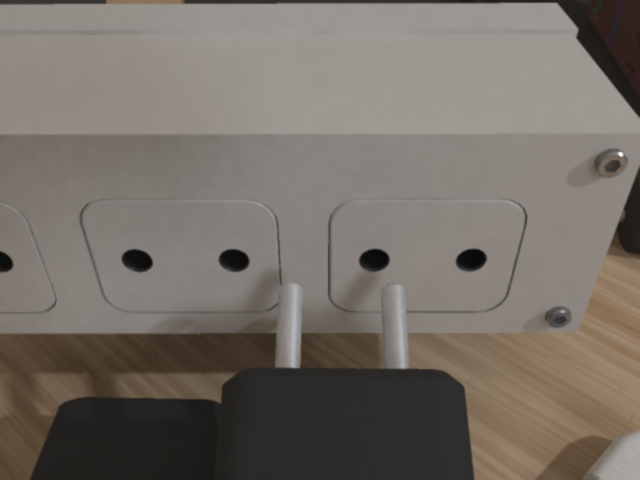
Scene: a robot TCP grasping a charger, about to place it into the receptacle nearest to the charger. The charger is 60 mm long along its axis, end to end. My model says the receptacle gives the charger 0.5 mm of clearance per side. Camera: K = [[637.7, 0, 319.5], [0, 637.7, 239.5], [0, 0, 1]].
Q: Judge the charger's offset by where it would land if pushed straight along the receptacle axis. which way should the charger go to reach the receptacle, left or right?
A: right
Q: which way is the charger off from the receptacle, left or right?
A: left
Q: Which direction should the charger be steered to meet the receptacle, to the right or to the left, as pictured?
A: It should be steered to the right.
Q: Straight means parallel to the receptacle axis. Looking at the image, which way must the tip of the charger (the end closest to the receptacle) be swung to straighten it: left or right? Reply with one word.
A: left
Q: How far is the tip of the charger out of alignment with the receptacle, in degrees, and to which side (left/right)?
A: 3.4 degrees, right
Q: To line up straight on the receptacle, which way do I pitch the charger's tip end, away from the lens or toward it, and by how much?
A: Away from the lens, 19.8°
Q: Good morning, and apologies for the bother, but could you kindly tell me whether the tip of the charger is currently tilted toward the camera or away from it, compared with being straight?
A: Toward
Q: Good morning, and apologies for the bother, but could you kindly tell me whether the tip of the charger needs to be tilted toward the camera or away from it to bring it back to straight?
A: Away
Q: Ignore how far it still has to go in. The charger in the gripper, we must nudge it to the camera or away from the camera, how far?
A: Away from the camera, 2.7 mm.
